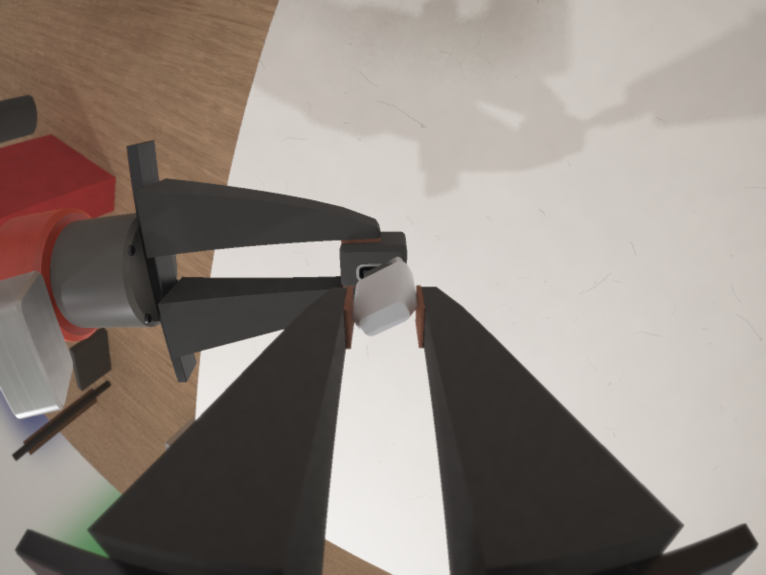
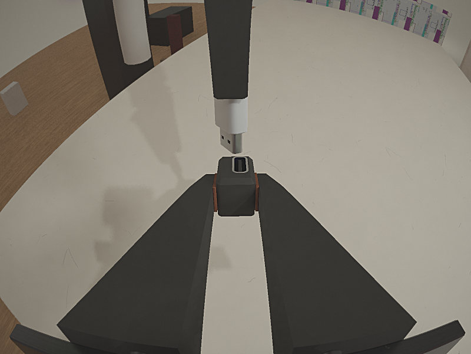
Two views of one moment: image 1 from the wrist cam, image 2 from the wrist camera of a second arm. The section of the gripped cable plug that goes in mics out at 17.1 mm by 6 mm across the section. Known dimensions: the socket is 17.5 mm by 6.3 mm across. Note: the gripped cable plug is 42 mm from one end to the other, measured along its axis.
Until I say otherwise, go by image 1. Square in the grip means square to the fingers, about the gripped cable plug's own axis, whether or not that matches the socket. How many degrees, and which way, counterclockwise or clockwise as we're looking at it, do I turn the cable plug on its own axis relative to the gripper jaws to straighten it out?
27 degrees clockwise

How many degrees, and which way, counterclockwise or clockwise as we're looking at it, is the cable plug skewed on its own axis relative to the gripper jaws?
27 degrees counterclockwise

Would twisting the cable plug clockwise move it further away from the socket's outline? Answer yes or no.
No

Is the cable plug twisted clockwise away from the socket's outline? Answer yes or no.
No

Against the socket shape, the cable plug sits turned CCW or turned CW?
CCW

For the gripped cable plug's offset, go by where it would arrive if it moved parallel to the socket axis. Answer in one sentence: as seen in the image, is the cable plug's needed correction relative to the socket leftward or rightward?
Its needed correction is leftward.

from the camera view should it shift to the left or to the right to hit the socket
to the left

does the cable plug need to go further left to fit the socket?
yes

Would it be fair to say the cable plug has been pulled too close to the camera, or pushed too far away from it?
pulled
